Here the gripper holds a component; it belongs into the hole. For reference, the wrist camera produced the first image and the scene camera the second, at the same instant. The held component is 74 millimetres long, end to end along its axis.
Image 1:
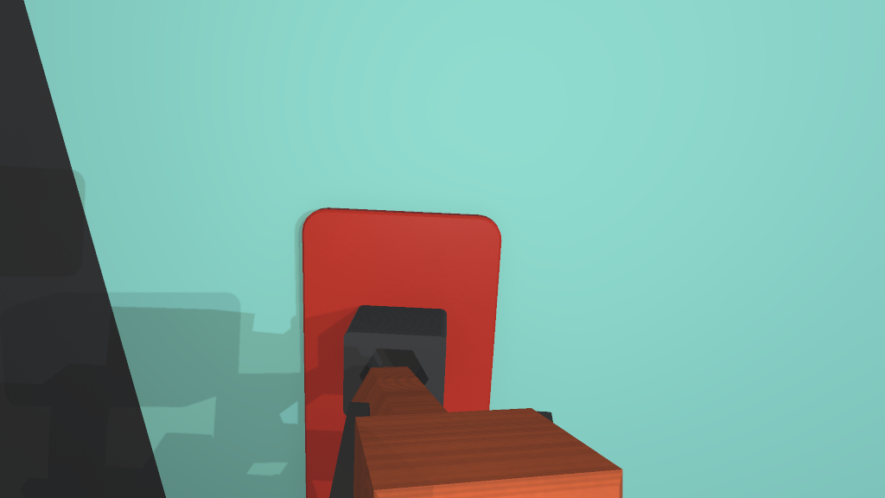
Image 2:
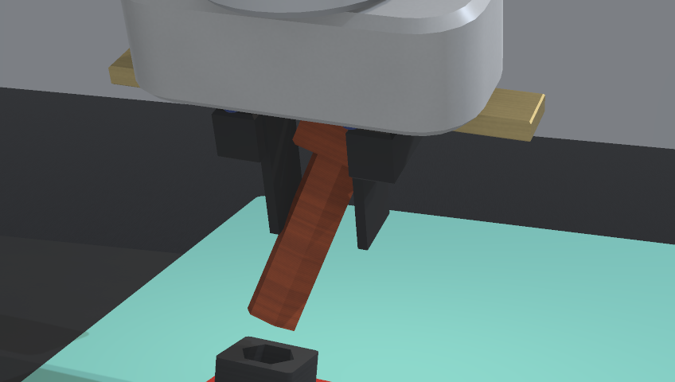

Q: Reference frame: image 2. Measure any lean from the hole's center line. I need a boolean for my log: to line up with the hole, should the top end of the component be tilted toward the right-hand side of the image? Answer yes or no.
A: no
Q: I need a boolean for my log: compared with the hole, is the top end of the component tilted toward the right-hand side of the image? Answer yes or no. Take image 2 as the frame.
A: yes
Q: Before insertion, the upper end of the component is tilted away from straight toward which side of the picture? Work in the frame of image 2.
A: Right
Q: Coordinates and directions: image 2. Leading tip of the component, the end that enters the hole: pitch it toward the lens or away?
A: Away
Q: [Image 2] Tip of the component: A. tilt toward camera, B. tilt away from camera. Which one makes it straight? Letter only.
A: B
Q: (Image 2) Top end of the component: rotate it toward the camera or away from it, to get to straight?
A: Toward
